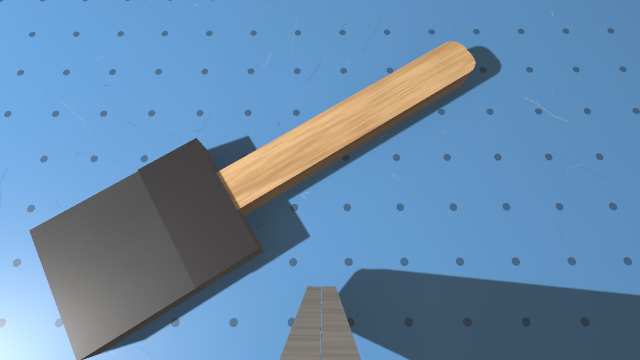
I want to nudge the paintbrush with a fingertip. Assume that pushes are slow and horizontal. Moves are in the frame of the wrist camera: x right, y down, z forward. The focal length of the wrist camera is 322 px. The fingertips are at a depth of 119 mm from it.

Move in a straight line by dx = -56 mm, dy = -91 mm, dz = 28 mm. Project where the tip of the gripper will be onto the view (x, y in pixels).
(197, 78)

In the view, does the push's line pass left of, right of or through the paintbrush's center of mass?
Right of it

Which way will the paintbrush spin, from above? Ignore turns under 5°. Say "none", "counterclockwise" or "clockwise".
counterclockwise

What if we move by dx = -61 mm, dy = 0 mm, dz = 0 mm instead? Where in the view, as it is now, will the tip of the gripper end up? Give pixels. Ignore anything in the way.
(157, 302)
